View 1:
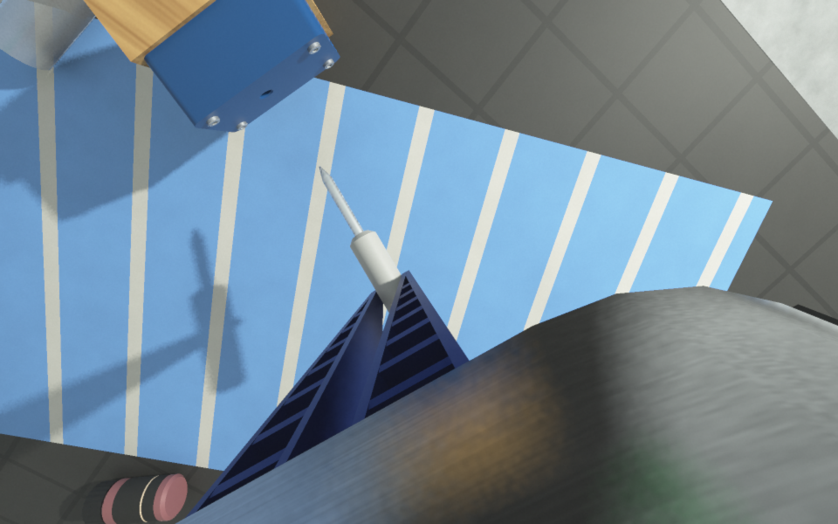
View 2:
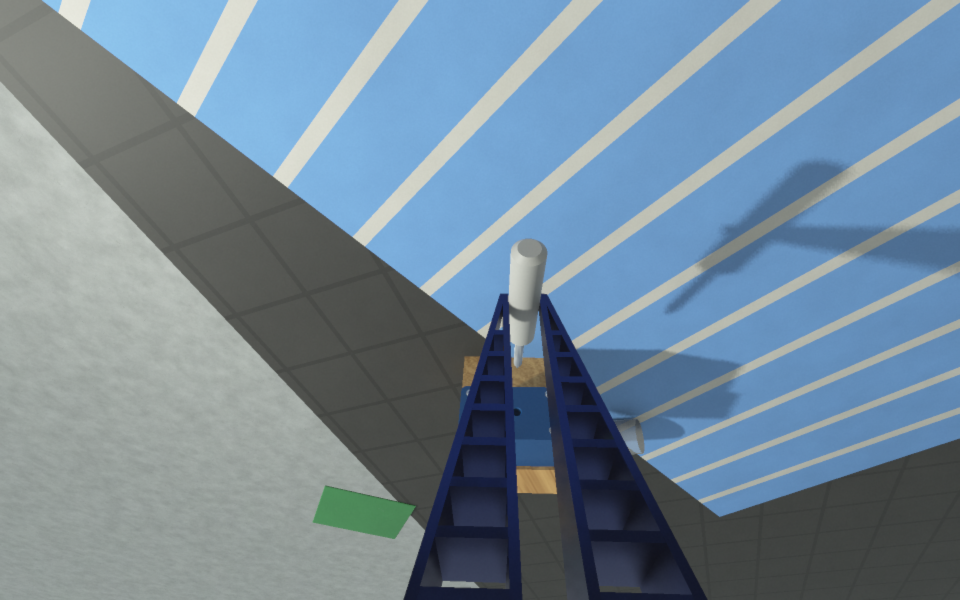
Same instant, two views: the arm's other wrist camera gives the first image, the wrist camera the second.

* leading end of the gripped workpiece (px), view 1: [319, 166]
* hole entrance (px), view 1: [266, 94]
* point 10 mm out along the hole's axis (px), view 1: [282, 118]
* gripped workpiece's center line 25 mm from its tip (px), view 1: [350, 218]
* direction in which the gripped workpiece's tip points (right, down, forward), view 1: [-0.51, -0.85, 0.07]
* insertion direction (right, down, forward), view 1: [-0.53, -0.81, -0.25]
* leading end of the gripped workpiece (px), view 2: [517, 367]
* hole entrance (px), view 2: [516, 411]
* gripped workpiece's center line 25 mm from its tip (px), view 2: [519, 344]
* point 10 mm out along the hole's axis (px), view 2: [517, 399]
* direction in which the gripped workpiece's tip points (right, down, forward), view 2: [0.03, 0.55, 0.83]
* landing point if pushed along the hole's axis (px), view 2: [514, 408]
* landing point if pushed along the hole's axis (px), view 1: [270, 94]

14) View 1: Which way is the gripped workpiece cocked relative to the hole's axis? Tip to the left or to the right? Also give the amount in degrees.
right, 4 degrees

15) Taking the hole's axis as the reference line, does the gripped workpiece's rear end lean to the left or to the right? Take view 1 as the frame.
left

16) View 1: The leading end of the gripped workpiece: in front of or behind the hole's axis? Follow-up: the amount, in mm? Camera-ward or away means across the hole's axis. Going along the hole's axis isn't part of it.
behind, 2 mm

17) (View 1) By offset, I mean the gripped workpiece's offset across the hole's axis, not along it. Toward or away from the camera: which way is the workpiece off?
Away from the camera

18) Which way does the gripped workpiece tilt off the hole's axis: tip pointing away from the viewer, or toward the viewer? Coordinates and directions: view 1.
away

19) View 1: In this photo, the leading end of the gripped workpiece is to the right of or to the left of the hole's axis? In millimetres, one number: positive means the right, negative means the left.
1

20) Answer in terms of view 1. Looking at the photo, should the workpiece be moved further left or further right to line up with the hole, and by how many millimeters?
Further left, 1 mm

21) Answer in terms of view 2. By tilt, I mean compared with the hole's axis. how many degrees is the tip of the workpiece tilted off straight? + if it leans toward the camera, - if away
-19°
